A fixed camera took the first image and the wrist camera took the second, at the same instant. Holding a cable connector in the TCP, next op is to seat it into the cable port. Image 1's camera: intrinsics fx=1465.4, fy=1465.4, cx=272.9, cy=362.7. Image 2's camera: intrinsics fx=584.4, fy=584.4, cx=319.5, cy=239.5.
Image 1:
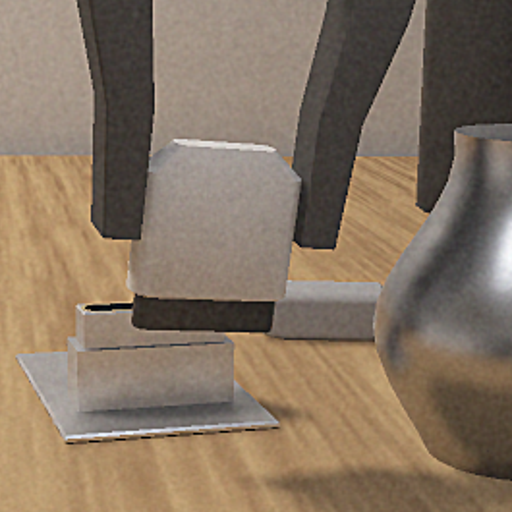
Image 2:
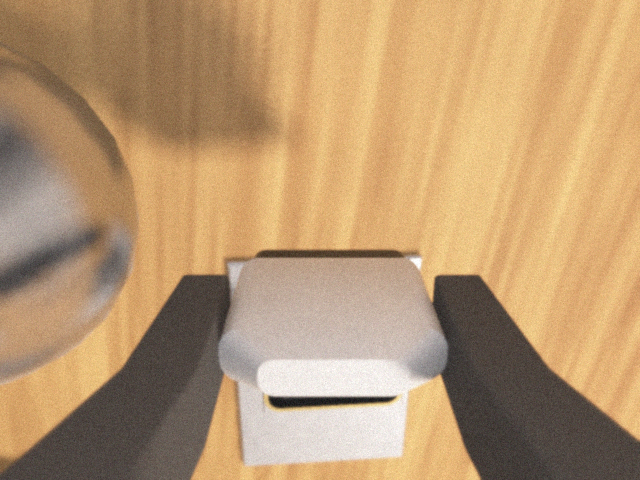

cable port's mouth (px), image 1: [150, 305]
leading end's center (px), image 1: [202, 327]
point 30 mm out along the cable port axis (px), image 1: [151, 186]
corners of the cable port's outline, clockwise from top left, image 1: [82, 305], [210, 299], [218, 305], [88, 311]
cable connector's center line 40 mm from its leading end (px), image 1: [223, 152]
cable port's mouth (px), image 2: [333, 395]
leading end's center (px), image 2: [329, 263]
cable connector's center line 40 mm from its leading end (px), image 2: [333, 372]
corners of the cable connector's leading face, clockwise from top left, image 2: [253, 249], [405, 249], [404, 276], [254, 276]
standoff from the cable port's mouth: 4.3 mm
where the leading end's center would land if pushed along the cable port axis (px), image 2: [327, 253]
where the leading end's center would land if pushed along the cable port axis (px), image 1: [201, 345]
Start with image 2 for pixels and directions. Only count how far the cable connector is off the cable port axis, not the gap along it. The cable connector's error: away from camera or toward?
Toward the camera.
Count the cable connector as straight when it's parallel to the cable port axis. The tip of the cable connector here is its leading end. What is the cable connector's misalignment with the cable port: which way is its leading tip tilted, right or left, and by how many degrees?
Right, 4 degrees
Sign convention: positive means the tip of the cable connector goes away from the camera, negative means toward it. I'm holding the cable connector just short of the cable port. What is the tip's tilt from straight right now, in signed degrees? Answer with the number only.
6
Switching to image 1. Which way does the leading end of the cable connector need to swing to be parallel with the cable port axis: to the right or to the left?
right
